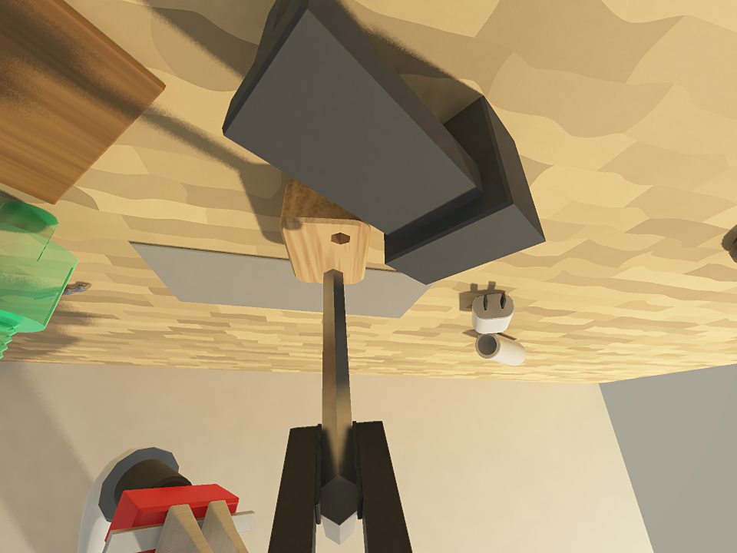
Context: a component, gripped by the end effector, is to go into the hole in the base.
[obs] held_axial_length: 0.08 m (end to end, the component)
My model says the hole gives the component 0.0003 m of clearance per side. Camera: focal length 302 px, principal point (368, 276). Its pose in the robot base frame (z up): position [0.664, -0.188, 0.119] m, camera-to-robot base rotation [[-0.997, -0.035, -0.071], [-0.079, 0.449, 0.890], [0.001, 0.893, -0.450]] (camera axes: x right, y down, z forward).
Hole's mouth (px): (340, 238)
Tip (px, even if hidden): (333, 276)
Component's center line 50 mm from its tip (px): (336, 394)
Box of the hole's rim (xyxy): [330, 232, 350, 244]
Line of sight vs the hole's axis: 56 deg
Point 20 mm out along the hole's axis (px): (338, 279)
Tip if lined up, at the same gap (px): (338, 278)
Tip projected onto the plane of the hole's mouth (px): (335, 236)
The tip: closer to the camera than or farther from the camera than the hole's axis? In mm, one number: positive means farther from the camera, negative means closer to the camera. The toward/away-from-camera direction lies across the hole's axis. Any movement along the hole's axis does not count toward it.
-2
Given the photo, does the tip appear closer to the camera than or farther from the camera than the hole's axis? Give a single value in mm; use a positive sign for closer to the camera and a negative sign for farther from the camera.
2
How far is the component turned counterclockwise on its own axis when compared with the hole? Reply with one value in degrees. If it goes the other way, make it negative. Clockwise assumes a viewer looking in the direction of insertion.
0
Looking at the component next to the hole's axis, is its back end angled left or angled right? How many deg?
Right, 3 deg
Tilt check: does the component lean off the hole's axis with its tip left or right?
Left
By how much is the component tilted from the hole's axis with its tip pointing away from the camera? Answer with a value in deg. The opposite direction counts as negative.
21
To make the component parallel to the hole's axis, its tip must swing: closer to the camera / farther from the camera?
Closer
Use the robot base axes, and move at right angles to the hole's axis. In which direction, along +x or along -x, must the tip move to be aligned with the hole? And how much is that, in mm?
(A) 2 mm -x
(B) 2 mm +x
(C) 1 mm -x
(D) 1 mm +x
A
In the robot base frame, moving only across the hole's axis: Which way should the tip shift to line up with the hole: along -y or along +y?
+y
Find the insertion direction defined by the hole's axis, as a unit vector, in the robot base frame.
[0.00, 0.00, -1.00]
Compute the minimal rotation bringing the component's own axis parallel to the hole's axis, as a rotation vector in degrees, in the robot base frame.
[-20, 4, 0]
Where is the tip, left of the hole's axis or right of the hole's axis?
Left
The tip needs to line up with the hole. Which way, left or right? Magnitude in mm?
Right, 2 mm
